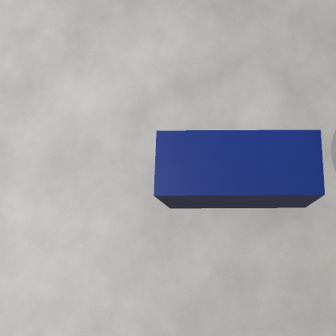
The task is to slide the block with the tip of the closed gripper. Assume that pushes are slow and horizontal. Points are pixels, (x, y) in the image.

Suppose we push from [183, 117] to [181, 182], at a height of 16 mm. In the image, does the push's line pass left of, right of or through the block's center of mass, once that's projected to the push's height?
Left of it

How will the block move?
It slides, and turns counterclockwise by about 40° (seen from above).
